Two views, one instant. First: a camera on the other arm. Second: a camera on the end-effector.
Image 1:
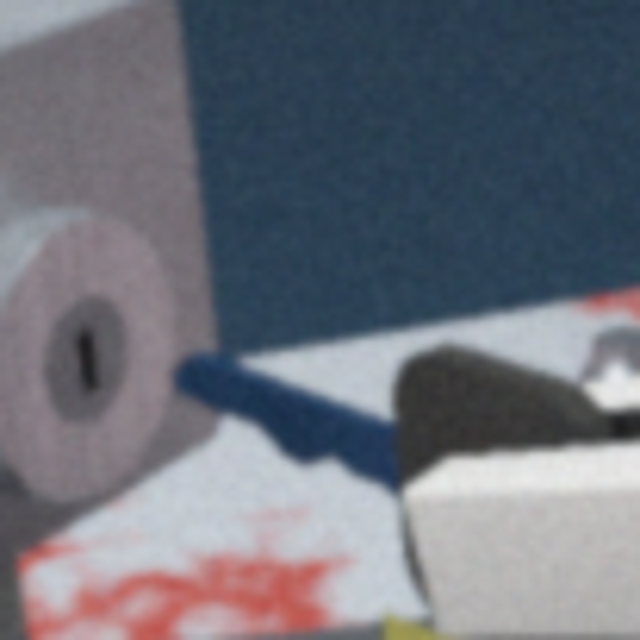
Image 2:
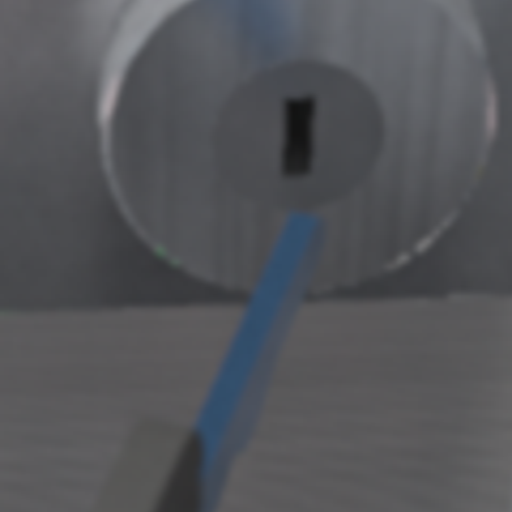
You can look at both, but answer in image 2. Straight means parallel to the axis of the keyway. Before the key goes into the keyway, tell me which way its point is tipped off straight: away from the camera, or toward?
Away
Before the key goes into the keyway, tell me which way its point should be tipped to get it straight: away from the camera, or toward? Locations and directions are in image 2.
Toward
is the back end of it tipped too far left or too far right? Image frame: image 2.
left
